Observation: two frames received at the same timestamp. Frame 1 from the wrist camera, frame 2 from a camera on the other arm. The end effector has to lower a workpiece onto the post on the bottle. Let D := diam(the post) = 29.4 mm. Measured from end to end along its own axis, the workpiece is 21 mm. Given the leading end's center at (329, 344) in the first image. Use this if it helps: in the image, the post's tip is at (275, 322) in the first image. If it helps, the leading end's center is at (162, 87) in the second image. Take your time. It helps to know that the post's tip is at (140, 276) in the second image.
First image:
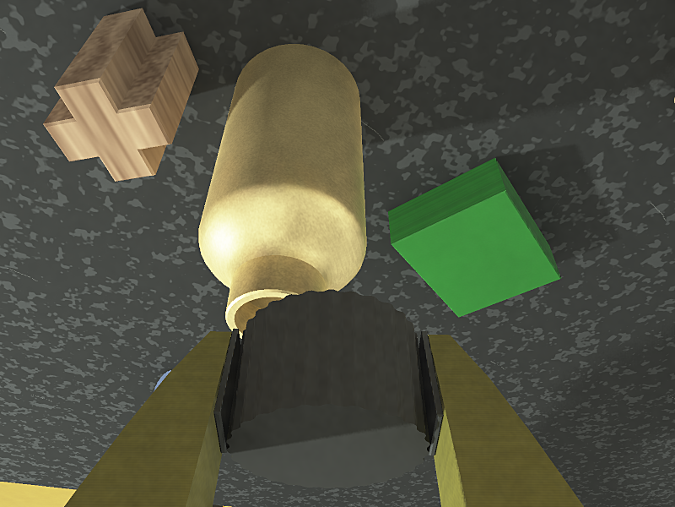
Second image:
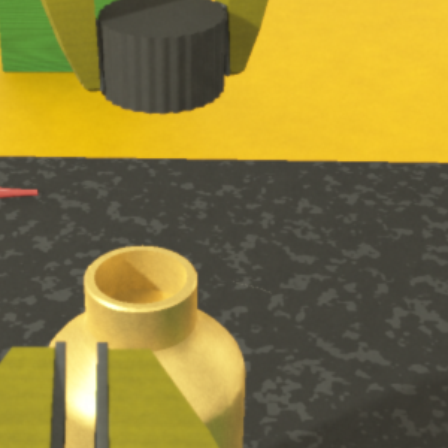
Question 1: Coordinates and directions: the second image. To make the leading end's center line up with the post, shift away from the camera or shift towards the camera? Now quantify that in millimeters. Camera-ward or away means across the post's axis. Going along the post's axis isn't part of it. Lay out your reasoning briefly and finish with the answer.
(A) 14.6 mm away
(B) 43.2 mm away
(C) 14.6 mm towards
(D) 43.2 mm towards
The second image: leading end at (162, 87), post at (140, 276)
The first image: leading end at (329, 344), post at (275, 322)
Let g be the gap along the axis, d the offset away from the second image's camera, and s the offset to the right in the second image
s ≈ 6.8 mm
In the second image it looks 52.2 mm out along the axis: 0.82 g + 0.57 d - 0.01 s = 52.2
In the first image it looks 3.4 mm out along the axis: 0.82 g - 0.57 d + 0.06 s = 3.4
Solving: g = 33.7 mm, d = 43.2 mm
Answer: D

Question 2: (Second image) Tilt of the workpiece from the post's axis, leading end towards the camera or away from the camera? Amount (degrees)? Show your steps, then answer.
Leading end at (162, 87)
20 mm back along its center line: (161, 18)
If it were straight, that would be at (161, 18)
The difference has a component of 0.0 px towards the camera
At about 1.35 px/mm, that's 0.0 / 1.35 = 0.0 mm
Its back end leans asin(0.0 / 20) = 0° that way
Answer: 0 degrees

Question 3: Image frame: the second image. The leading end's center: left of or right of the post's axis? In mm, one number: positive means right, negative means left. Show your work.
Leading end at (162, 87), post at (140, 276)
Gap along the axis ≈ 33.8 mm
Pushed straight on, it lands at (163, 191)
Its miss has a component of 24.6 px right
Scale that way ≈ 3.62 px/mm
Offset = 24.6 / 3.62 = 6.8 mm
Answer: 6.8
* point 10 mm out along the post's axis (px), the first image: (272, 351)
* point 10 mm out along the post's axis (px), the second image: (139, 243)
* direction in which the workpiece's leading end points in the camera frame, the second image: [0.04, 0.86, 0.51]
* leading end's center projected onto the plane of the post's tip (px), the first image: (331, 224)
